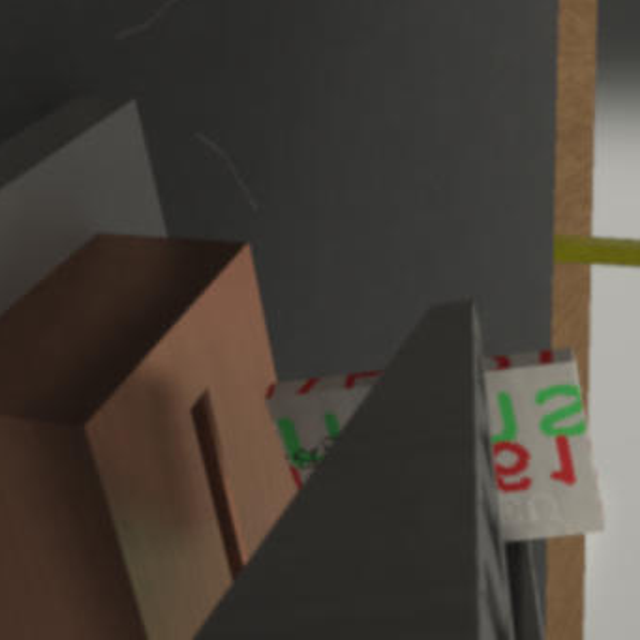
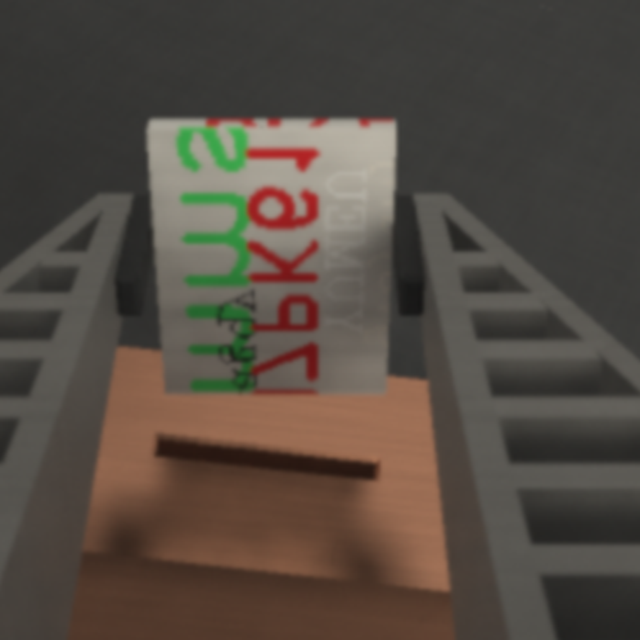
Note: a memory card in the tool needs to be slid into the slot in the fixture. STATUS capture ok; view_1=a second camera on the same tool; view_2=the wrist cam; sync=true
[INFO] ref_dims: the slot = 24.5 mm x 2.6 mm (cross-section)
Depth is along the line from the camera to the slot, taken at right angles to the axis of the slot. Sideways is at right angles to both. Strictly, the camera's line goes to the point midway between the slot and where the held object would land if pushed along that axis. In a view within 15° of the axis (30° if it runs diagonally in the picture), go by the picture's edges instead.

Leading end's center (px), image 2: (275, 390)
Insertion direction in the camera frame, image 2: [-0.09, 0.75, 0.66]
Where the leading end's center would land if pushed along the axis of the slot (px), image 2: (271, 431)
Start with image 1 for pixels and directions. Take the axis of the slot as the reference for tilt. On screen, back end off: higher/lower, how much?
Higher, 11.9°
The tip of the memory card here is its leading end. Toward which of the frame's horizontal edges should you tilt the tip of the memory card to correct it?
Toward the top edge
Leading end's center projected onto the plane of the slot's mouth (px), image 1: (239, 468)
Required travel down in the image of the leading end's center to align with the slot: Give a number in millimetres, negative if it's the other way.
2.6
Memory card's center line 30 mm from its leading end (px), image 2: (272, 141)
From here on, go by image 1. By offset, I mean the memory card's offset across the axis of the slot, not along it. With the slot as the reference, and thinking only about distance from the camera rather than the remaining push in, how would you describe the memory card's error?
Further from the camera than the target
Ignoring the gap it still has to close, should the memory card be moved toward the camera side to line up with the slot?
Yes
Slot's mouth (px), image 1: (221, 493)
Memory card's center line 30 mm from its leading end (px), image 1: (571, 445)
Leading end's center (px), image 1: (296, 475)
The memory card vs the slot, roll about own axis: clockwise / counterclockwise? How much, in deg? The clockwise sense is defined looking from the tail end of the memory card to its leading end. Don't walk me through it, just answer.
Counterclockwise, 3.5°
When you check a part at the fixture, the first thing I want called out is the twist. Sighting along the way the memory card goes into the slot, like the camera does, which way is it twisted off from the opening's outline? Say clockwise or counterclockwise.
counterclockwise
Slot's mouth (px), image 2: (266, 457)
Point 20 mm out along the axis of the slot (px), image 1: (399, 516)
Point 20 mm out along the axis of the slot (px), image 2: (279, 329)
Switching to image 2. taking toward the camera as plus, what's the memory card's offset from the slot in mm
-3.8 mm
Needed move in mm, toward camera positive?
3.8 mm
